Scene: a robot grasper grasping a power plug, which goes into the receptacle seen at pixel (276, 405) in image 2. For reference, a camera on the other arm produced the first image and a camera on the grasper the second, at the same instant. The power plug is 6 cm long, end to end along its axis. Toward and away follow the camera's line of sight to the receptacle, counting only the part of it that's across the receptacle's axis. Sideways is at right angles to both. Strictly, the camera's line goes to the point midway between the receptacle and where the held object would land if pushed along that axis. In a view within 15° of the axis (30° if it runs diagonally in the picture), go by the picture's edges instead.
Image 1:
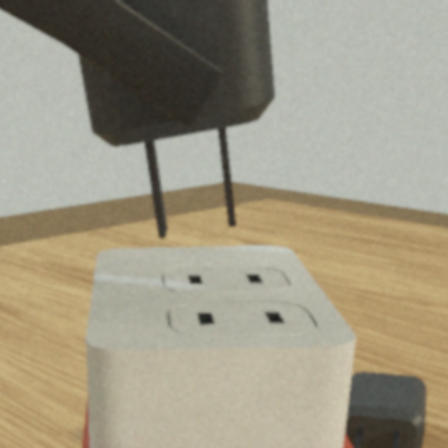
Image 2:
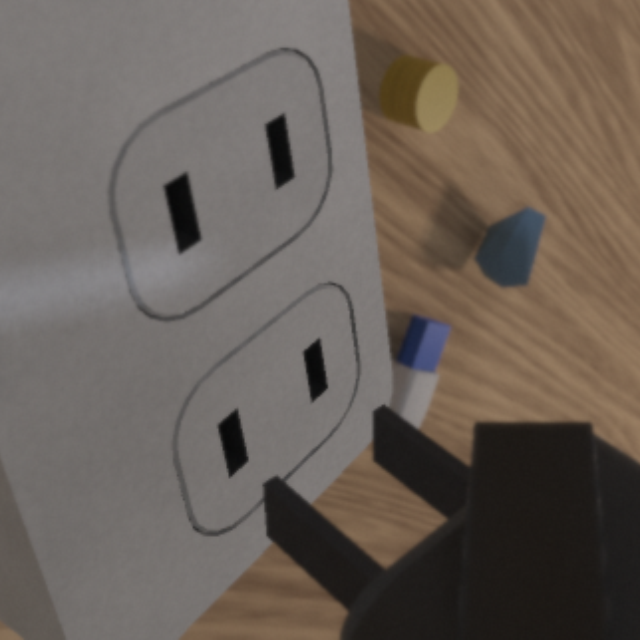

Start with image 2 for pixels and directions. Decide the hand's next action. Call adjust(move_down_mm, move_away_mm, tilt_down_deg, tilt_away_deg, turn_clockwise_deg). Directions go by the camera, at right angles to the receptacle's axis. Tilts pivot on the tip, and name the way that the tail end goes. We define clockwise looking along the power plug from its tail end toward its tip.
adjust(-3.0, 9.6, -9, 3, -5)
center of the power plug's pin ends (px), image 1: x=197, y=229
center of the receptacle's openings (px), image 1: x=240, y=318
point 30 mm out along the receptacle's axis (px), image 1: x=248, y=145
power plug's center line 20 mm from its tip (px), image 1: x=182, y=113
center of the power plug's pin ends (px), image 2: x=324, y=465
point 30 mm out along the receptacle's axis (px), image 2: x=507, y=521
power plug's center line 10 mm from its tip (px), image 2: x=397, y=525
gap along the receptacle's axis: 15 mm
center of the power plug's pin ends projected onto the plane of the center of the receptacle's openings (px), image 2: x=212, y=406
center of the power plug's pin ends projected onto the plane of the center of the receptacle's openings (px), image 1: x=195, y=309
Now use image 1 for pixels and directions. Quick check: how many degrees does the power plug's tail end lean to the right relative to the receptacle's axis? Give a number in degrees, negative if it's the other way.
-9
